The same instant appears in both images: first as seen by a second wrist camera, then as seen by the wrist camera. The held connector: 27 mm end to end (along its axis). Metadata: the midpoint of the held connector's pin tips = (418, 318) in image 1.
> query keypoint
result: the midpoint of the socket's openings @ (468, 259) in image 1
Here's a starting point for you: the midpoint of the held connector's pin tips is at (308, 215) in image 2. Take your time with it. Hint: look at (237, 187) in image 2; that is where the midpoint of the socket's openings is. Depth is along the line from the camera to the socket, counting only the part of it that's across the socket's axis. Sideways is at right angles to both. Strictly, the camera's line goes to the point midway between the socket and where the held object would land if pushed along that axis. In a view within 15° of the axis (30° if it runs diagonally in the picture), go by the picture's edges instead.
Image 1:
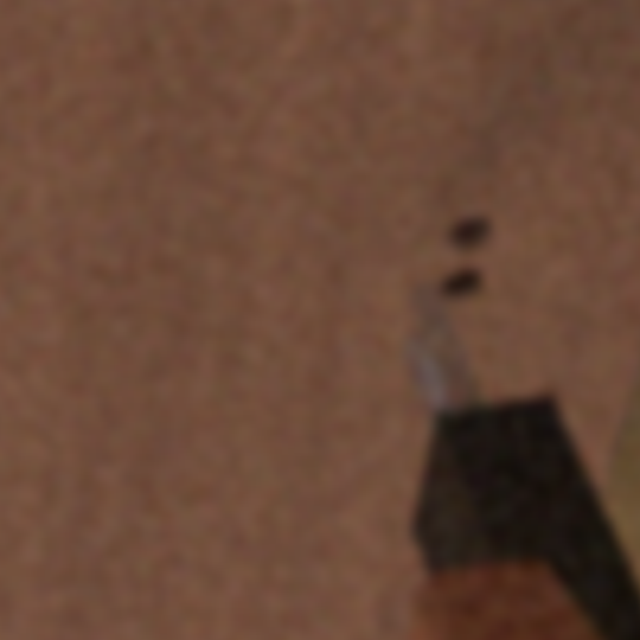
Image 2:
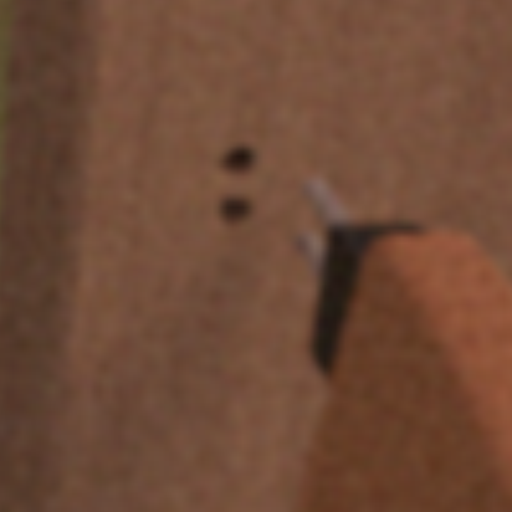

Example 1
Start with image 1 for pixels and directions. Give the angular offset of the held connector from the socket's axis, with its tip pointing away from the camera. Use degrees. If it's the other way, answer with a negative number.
0.0
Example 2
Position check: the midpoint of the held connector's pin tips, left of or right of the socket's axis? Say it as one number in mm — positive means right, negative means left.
-2
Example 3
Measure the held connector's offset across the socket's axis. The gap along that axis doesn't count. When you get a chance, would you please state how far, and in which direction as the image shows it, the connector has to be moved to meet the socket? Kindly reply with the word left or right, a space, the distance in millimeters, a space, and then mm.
right 2 mm
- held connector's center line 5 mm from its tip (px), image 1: (468, 438)
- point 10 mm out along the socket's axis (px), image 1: (576, 500)
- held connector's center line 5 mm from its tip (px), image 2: (352, 275)
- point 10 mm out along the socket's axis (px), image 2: (318, 307)
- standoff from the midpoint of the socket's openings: 2 mm
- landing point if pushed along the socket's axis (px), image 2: (290, 189)
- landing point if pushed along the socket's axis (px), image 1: (396, 266)
